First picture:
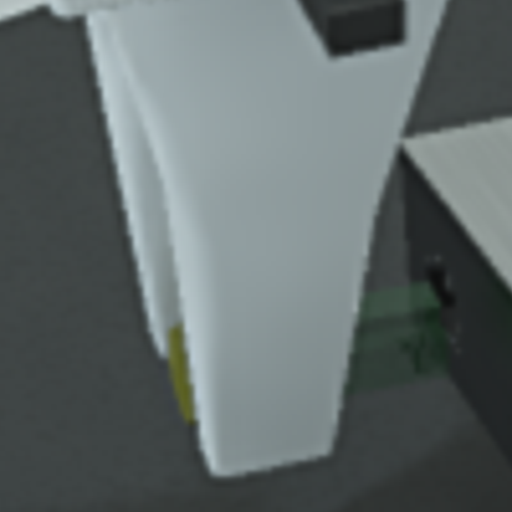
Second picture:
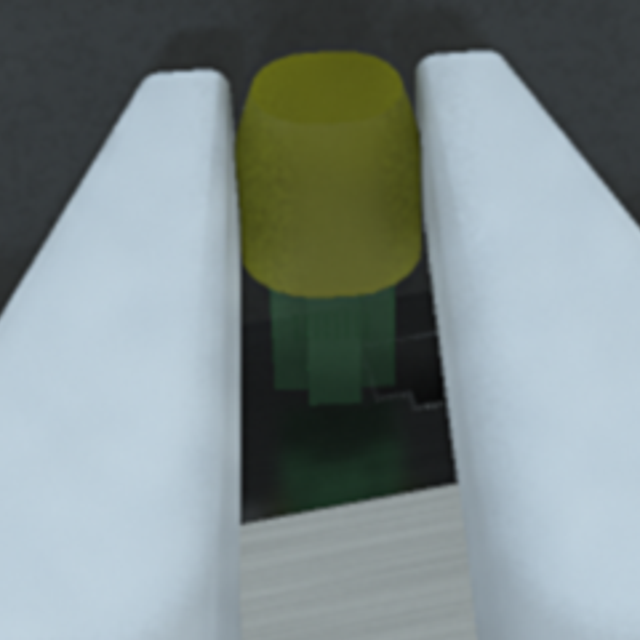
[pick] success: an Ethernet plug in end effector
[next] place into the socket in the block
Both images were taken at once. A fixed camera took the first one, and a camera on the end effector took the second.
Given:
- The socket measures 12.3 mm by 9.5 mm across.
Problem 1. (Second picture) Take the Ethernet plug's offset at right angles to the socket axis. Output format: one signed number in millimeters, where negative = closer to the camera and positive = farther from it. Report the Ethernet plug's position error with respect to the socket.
-4.5

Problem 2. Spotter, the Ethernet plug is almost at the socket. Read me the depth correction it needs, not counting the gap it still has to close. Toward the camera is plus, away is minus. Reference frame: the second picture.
-4.5 mm

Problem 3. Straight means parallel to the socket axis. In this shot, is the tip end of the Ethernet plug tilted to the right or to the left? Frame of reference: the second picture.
It's tilted to the left.

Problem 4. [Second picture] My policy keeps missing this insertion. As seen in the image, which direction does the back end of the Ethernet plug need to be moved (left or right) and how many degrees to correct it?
Left, 2 degrees

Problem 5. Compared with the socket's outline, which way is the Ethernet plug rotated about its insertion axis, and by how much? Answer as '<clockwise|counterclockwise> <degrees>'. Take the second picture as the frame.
clockwise 10

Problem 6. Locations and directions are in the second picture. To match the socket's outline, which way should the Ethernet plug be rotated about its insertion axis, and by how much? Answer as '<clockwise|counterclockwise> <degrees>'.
counterclockwise 10

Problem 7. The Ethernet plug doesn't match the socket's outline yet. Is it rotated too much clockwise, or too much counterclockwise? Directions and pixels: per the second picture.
It's rotated too much clockwise.

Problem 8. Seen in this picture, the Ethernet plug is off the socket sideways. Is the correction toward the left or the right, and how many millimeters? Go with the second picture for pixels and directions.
Toward the right, 9.6 mm

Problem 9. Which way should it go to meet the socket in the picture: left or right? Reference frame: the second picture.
Right
